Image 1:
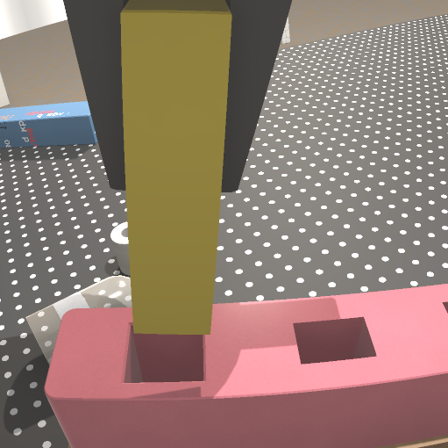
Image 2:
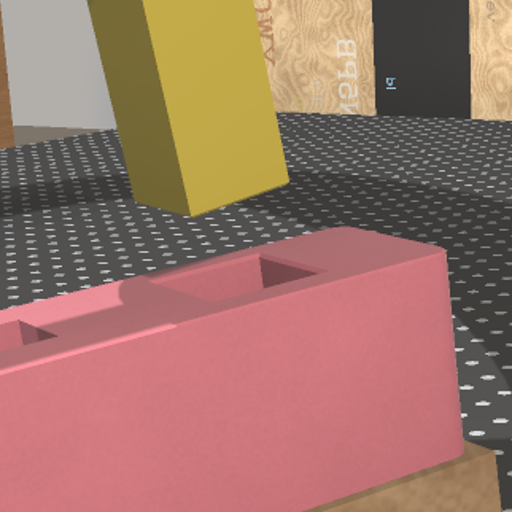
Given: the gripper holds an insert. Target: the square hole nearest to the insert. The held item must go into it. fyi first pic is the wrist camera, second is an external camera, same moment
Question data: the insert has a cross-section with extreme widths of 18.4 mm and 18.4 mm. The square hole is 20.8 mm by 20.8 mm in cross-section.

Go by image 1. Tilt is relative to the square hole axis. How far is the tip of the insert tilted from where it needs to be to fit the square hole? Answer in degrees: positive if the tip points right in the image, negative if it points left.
-6°
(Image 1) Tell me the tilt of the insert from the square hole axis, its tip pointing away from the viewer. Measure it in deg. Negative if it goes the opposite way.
0
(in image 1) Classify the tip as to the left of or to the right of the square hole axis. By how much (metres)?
right, 0.004 m
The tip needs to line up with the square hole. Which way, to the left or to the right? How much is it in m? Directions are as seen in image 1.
left, 0.004 m
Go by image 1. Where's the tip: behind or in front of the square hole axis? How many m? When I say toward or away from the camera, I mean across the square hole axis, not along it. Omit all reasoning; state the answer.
behind, 0.001 m
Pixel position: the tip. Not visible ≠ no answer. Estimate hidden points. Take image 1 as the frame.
x=172, y=309
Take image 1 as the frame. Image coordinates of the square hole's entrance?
x=164, y=350
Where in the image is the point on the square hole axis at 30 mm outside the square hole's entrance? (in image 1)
x=151, y=267
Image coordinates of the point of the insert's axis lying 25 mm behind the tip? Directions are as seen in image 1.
x=173, y=228
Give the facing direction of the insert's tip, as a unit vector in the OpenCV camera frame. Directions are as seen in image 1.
[-0.02, 0.85, 0.52]
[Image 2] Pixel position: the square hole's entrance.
x=237, y=276
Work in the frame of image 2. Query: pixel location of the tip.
x=211, y=194
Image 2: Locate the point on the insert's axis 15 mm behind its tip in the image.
x=191, y=102
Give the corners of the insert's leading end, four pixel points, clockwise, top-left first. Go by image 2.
x=138, y=203, x=229, y=172, x=286, y=184, x=192, y=218
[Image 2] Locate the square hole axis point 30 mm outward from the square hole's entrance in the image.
x=212, y=93
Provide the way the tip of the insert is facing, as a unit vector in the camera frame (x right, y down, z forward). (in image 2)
[0.17, 0.89, 0.42]
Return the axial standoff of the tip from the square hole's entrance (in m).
0.015 m
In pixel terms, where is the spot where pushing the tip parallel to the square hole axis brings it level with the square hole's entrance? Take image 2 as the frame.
x=224, y=282
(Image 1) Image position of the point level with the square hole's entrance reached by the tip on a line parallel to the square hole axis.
x=177, y=346
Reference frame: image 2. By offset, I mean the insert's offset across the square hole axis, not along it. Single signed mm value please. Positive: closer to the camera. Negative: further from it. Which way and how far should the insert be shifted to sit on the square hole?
-3
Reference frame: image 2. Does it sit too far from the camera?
No.
